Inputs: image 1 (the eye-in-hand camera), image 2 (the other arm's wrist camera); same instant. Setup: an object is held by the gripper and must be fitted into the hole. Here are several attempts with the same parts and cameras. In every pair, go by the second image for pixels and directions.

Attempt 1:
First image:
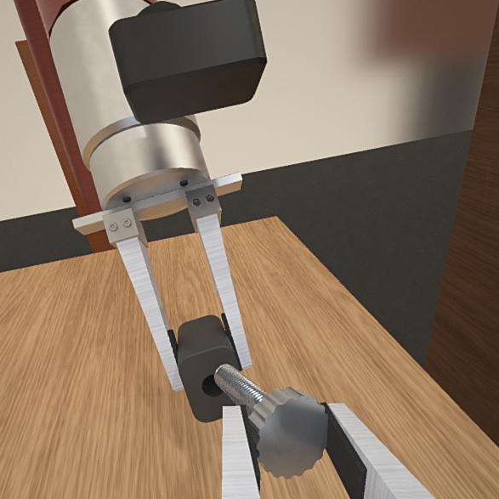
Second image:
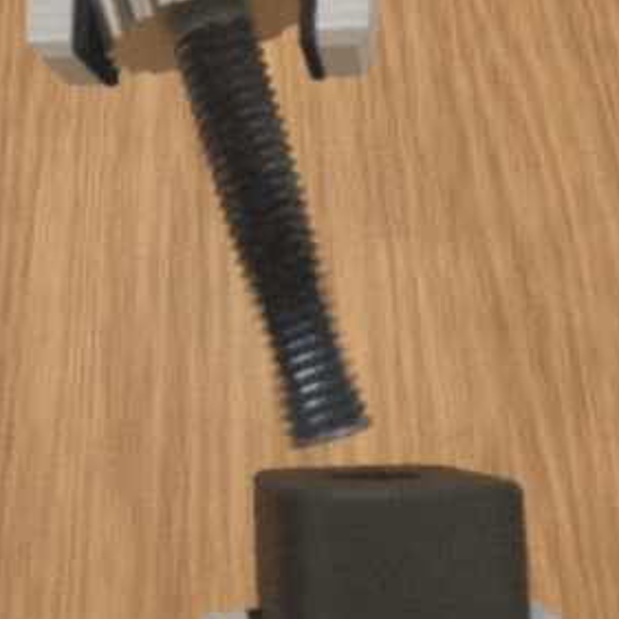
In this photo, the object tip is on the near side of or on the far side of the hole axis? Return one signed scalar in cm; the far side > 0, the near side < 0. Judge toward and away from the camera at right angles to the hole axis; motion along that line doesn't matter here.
-0.8
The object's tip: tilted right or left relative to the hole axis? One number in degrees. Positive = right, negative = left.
14.1
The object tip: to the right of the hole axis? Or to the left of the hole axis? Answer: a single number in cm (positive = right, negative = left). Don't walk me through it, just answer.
-0.5
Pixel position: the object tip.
[331, 436]
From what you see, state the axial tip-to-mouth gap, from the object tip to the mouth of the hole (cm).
0.6

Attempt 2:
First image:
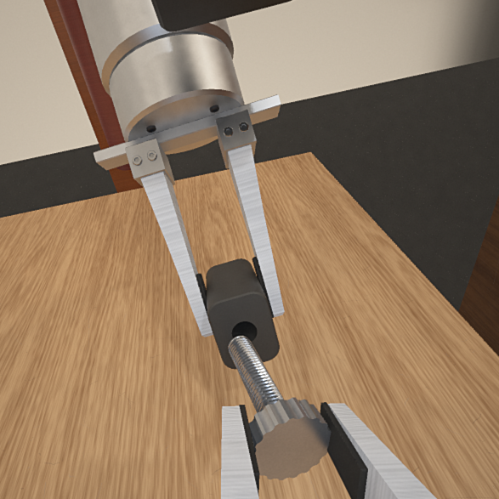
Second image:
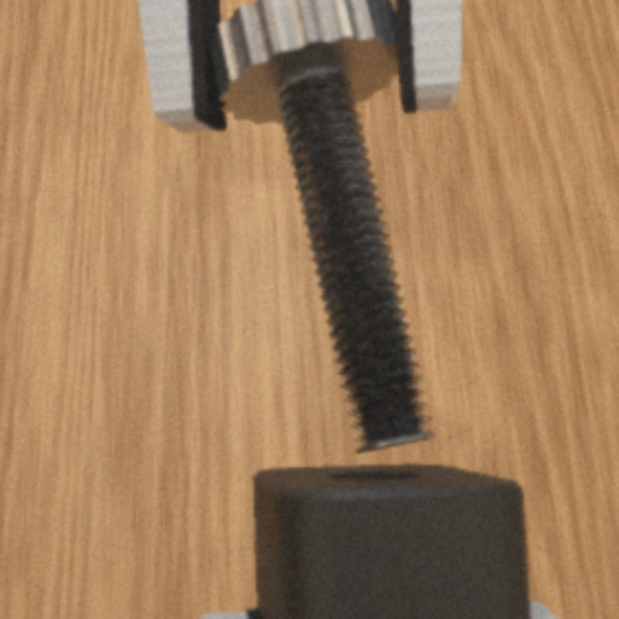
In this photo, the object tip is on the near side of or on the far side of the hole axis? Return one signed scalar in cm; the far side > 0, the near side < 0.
0.5
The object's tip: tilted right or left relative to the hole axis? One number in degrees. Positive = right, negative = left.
10.3
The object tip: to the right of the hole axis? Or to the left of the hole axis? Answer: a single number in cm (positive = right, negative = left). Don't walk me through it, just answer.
0.3
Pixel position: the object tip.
[396, 446]
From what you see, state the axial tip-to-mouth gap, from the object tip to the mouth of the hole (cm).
0.4
